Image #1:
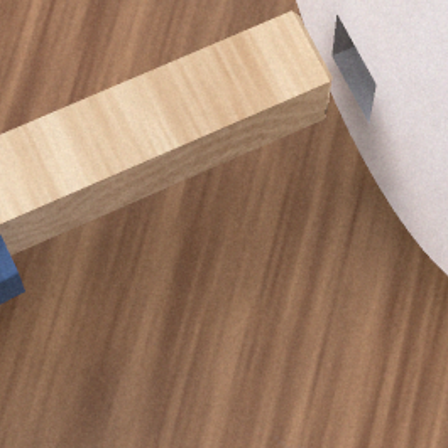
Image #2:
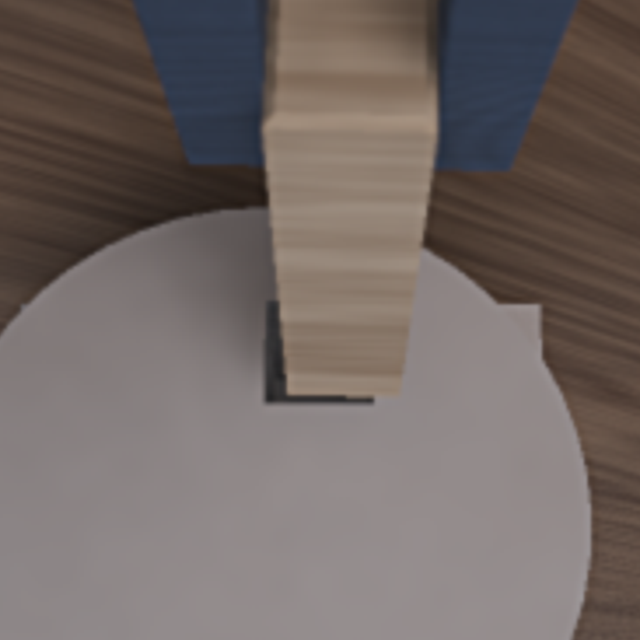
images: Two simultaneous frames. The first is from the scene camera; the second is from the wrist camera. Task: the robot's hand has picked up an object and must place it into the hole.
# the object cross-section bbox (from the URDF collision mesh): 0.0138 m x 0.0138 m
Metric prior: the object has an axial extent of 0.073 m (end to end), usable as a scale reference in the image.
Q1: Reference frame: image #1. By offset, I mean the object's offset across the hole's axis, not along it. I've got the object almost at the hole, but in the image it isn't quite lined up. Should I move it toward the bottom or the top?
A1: bottom

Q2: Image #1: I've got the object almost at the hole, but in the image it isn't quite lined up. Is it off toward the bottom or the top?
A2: top

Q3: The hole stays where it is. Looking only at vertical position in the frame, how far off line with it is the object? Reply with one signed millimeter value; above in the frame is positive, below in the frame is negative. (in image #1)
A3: +3 mm
